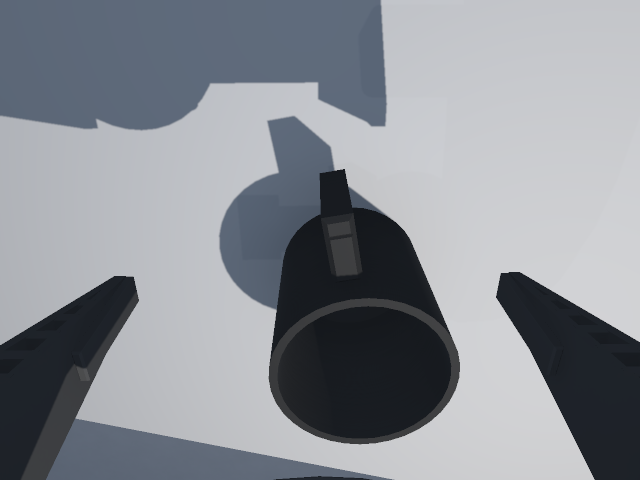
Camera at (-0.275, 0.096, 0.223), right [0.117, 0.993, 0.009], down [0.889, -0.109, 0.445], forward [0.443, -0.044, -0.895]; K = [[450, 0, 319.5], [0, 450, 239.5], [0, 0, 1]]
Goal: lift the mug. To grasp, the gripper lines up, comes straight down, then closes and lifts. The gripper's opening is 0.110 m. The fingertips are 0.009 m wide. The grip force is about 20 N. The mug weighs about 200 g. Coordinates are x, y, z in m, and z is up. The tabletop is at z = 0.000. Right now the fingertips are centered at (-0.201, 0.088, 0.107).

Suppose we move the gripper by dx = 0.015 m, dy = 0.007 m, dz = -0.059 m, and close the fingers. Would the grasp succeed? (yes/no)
yes

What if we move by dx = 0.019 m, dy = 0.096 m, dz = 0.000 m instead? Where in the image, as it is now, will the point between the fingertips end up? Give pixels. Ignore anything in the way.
(627, 305)

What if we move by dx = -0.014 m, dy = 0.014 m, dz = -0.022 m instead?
(352, 211)

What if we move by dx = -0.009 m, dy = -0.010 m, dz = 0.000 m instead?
(281, 263)

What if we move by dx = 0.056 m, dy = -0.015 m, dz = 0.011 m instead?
(292, 446)

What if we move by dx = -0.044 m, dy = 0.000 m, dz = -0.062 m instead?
(303, 102)

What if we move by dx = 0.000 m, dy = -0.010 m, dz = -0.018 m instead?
(289, 260)

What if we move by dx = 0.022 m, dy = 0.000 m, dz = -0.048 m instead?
(324, 269)

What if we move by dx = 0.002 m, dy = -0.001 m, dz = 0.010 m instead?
(316, 310)
